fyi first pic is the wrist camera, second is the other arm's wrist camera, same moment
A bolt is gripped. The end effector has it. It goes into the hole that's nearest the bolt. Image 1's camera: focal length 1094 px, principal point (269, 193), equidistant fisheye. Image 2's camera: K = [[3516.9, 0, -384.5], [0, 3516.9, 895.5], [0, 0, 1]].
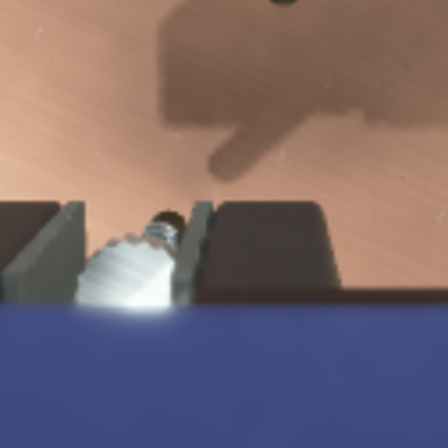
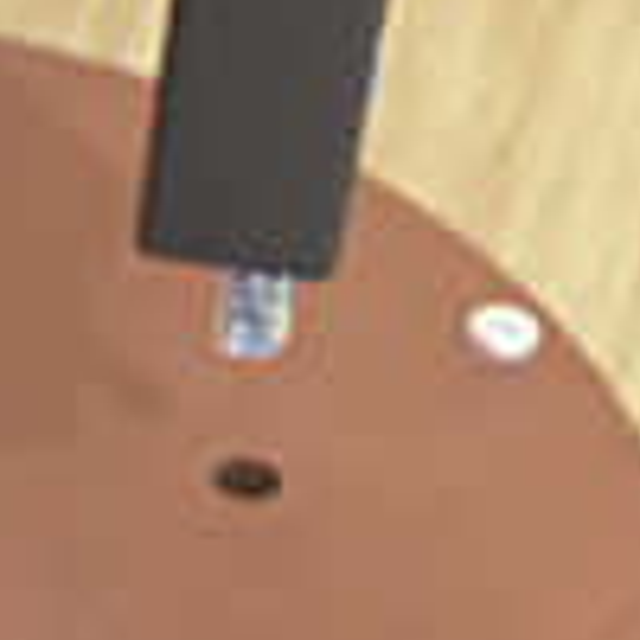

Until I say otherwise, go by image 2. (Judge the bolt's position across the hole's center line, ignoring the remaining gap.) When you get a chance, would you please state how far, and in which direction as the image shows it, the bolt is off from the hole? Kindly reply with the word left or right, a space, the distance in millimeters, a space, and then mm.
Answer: left 2.0 mm

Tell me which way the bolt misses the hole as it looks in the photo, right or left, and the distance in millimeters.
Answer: Left, 2.0 millimeters

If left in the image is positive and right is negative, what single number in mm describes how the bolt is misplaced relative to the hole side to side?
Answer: +2.0 mm
